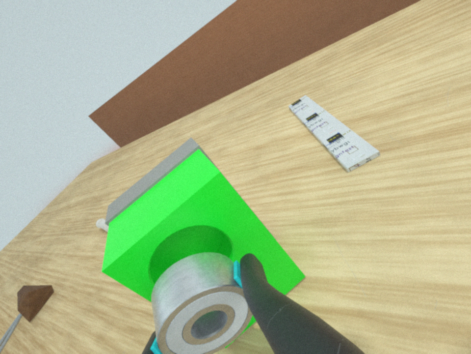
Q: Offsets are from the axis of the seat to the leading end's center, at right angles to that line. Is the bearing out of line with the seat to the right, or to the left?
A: left
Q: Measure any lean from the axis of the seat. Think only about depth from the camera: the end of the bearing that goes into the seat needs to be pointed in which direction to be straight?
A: Away from the camera
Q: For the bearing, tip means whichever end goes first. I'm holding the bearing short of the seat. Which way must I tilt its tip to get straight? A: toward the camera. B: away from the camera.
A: B
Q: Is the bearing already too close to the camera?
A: No
